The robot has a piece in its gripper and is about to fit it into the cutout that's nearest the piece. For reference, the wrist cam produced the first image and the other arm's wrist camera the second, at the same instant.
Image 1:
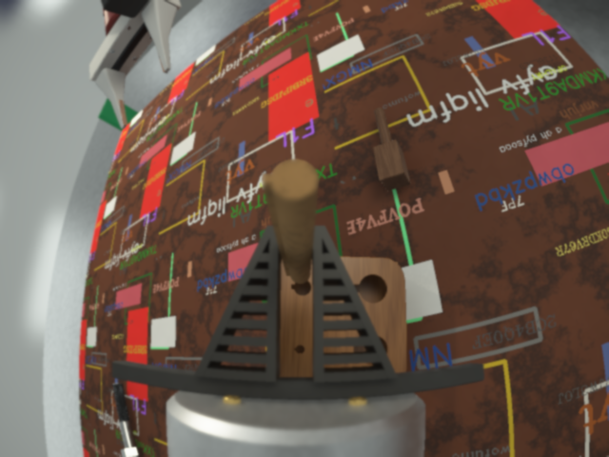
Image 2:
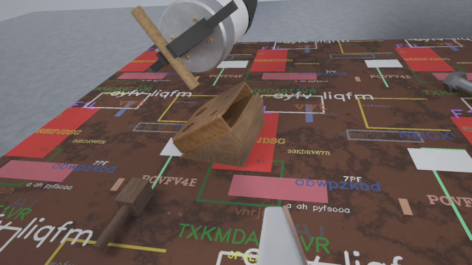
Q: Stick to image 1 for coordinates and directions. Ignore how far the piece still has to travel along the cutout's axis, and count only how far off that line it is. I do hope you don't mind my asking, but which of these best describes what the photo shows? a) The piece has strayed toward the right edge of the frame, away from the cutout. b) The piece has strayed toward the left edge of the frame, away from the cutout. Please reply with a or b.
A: b

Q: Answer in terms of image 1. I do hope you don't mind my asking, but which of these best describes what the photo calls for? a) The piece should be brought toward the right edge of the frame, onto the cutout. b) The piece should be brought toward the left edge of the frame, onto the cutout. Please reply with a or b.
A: a

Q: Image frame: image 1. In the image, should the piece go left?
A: No
